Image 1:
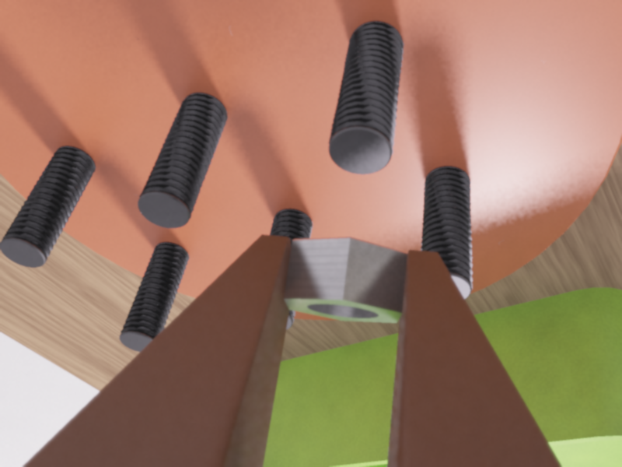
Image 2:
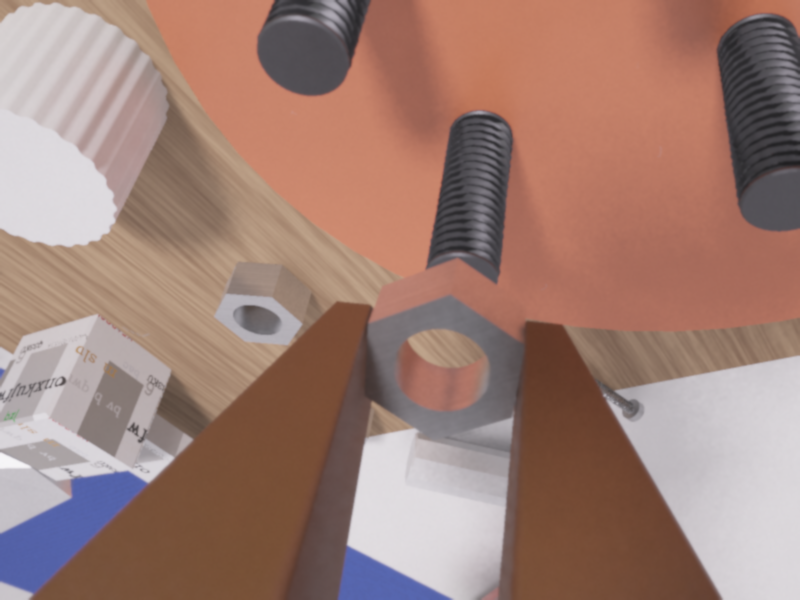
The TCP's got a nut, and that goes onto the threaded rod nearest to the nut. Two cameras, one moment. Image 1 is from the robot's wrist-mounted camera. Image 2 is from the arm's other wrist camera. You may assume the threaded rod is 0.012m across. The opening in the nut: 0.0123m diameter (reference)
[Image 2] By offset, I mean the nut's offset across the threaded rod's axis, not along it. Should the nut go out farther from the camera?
Yes

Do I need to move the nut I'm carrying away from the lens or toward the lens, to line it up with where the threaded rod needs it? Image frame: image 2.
I need to move it away from the lens.

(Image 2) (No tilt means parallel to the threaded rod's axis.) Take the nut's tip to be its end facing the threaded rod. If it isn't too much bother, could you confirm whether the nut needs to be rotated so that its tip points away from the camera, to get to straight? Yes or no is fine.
No

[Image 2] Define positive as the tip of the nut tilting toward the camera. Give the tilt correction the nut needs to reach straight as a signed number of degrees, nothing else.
24
